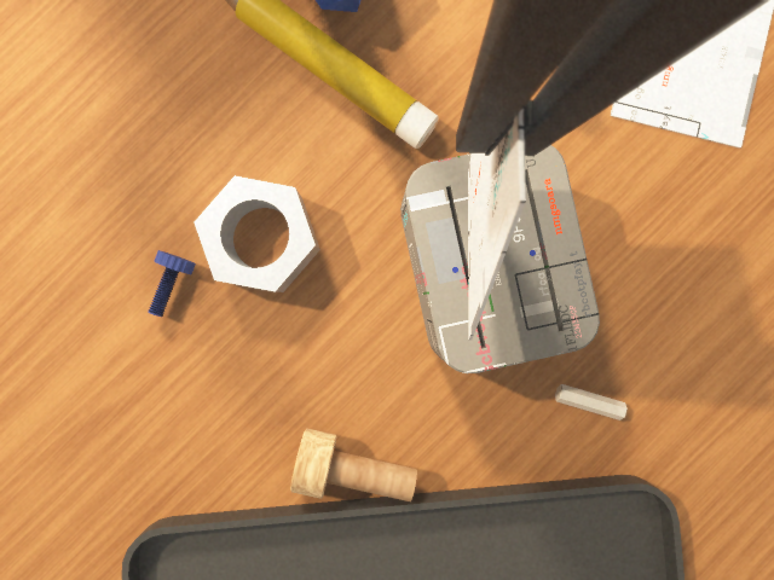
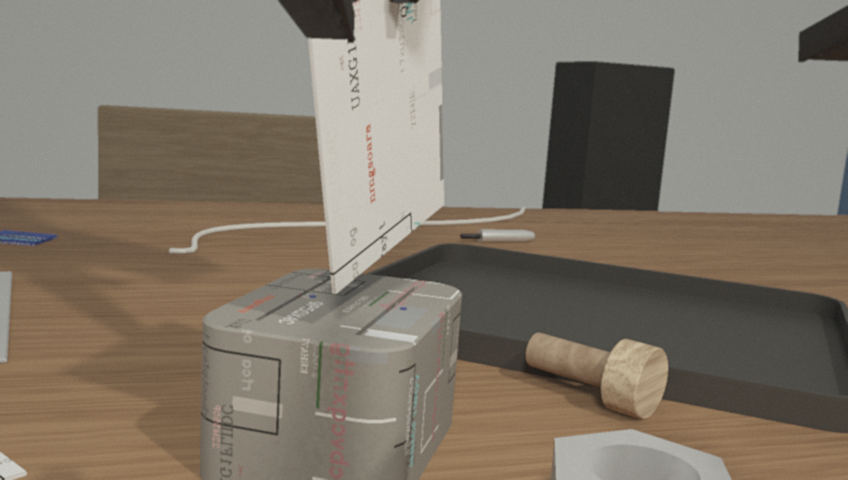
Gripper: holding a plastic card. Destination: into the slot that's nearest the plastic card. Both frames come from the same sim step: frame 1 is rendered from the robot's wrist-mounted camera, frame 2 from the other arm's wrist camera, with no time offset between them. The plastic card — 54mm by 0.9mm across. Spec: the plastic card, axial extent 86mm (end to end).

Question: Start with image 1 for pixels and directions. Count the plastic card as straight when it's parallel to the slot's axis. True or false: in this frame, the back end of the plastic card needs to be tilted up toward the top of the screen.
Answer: False
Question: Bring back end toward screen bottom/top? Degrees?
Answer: Toward screen bottom, 18°
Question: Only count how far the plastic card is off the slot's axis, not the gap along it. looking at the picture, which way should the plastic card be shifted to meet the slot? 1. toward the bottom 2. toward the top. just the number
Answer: 1
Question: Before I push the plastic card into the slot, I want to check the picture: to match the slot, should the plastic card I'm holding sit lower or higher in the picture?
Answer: lower
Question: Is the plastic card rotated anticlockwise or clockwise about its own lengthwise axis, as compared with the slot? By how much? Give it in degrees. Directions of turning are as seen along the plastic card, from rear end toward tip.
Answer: clockwise, 15°
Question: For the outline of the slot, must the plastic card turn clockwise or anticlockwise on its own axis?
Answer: anticlockwise
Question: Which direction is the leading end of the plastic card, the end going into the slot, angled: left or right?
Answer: right
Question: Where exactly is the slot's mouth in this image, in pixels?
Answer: (466, 267)
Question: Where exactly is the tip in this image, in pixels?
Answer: (469, 253)
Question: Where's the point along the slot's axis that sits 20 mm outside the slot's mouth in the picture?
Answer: (476, 263)
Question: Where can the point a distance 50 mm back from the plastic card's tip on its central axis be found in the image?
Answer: (490, 166)
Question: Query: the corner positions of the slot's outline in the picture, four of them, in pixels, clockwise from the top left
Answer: (446, 189), (451, 188), (485, 345), (481, 346)
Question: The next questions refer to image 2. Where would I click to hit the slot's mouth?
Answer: (390, 307)
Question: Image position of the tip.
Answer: (393, 245)
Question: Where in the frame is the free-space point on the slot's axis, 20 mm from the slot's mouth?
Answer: (394, 234)
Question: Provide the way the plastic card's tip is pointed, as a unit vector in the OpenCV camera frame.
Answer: [0.03, 0.88, 0.47]
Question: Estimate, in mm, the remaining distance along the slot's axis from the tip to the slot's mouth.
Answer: 18 mm
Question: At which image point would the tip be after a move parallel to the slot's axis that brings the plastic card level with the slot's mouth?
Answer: (389, 311)
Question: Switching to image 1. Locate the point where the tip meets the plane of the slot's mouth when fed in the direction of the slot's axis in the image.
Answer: (461, 257)
